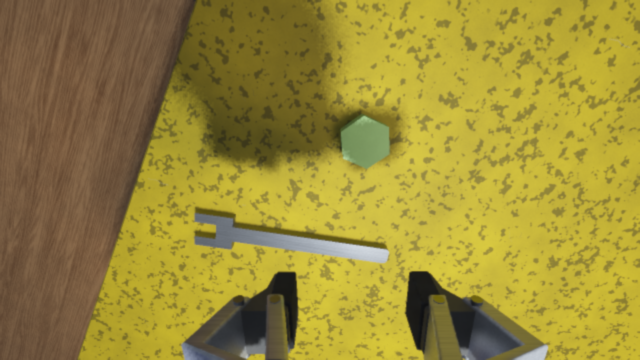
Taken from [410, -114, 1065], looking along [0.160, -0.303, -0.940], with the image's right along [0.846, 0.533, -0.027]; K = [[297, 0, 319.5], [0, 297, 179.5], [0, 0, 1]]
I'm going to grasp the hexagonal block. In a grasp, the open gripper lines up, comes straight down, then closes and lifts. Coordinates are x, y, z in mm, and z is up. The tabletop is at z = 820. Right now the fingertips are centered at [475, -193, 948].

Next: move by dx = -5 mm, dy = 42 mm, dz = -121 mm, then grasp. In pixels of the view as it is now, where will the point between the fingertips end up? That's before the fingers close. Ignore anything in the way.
[364, 154]

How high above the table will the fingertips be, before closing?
7 mm

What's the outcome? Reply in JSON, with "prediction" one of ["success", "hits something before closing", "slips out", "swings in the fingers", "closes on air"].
{"prediction": "success"}
